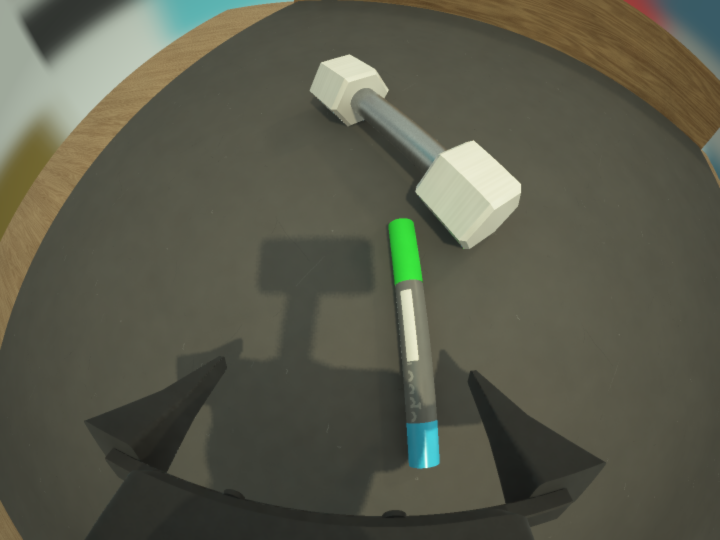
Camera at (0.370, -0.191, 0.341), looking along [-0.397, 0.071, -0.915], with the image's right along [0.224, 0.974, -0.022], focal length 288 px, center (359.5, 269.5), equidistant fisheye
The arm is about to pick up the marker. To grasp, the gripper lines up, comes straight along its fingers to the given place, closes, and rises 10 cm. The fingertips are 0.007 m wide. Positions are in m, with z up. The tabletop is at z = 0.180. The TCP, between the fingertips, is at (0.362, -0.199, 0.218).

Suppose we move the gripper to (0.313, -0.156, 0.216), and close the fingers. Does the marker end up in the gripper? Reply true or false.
false

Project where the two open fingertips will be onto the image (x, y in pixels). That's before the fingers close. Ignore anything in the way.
(299, 249) and (509, 257)

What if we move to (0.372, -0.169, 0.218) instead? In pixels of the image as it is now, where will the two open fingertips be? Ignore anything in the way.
(289, 373) and (529, 374)

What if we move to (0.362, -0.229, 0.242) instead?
(143, 362) and (413, 397)

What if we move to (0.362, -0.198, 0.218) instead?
(228, 361) and (471, 375)

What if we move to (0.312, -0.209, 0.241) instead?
(180, 250) and (426, 257)

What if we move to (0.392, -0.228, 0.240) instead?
(155, 432) and (434, 474)

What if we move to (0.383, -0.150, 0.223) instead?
(337, 391) and (570, 380)
